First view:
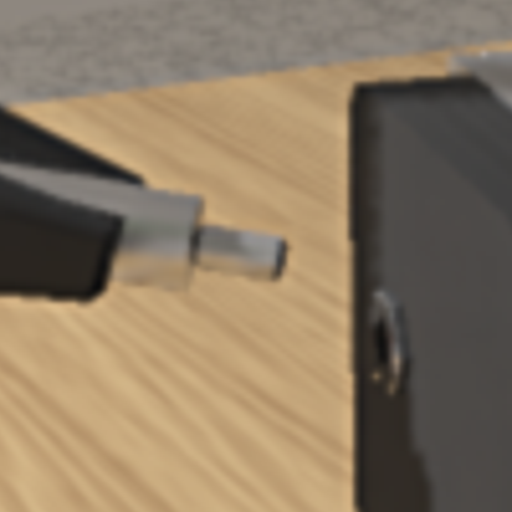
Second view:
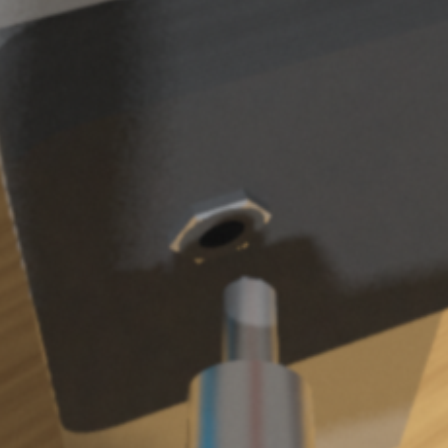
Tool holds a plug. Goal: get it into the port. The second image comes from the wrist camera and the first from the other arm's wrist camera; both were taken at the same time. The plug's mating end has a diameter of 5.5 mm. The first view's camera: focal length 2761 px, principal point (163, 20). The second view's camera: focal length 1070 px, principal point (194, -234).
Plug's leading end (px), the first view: (285, 260)
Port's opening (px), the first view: (383, 342)
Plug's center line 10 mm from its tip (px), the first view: (202, 246)
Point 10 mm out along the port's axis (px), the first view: (301, 350)
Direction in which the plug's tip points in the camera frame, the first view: [0.98, 0.16, -0.13]
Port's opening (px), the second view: (221, 234)
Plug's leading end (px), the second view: (249, 288)
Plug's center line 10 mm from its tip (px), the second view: (250, 385)
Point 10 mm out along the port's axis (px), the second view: (250, 317)
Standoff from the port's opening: 11 mm
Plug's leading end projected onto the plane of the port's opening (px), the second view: (213, 189)
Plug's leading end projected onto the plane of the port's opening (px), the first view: (379, 252)
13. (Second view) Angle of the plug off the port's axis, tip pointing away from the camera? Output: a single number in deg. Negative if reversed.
13
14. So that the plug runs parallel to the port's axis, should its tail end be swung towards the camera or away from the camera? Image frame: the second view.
Away
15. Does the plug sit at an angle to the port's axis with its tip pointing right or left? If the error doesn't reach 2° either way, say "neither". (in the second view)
Right
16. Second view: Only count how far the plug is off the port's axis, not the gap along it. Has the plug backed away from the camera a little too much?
No
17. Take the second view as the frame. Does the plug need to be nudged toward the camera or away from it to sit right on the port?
Away from it
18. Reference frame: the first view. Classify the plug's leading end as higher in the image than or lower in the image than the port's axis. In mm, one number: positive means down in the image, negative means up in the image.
-11
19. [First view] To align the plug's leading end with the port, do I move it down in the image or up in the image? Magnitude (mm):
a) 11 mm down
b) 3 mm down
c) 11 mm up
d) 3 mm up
a
